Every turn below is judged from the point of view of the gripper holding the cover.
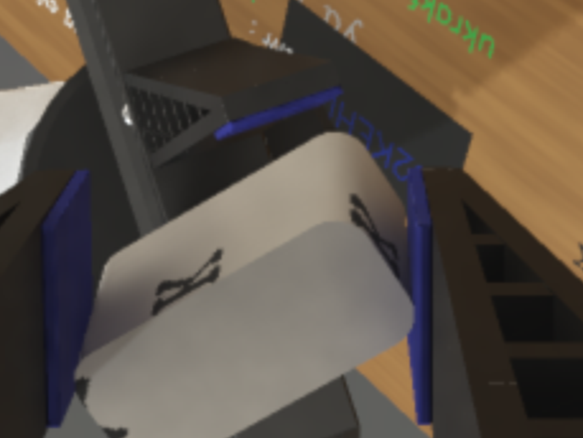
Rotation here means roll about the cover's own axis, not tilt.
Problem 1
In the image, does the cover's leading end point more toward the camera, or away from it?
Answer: away
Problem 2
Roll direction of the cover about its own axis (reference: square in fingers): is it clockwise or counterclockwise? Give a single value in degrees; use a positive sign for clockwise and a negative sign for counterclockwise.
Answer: -32
